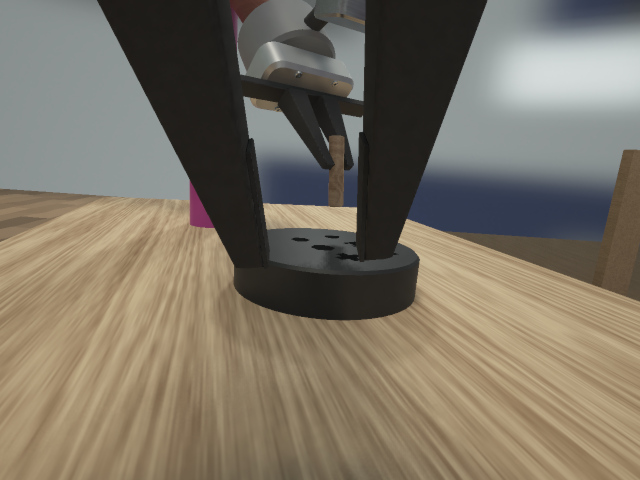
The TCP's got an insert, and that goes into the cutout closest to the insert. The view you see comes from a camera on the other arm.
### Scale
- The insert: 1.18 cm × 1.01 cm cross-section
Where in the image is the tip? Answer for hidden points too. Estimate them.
x=335, y=206
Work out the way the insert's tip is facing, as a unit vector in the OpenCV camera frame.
[0.00, 0.98, 0.18]
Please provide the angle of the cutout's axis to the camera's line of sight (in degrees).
79°
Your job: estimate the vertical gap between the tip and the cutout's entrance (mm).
21.8 mm
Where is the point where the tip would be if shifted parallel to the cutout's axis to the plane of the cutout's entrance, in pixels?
x=333, y=235
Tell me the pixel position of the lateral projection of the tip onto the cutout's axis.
x=334, y=207
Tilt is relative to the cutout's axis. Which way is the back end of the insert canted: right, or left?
It's canted left.
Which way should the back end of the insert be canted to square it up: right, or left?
It should be canted right.
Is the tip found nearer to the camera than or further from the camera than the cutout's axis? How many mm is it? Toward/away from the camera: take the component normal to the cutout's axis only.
Unclear from this view: probably between 1.0 mm nearer and 15.0 mm further. I'd look again from closer, or from another side.
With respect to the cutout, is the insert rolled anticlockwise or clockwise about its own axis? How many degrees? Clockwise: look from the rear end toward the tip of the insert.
Unclear from this view: probably between 26° clockwise and 3° anticlockwise. I'd look again from closer, or from another side.
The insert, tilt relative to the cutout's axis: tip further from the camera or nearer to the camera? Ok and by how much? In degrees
Nearer, 1°
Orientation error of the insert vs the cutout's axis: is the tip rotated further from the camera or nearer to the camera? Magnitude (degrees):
Nearer, 1°
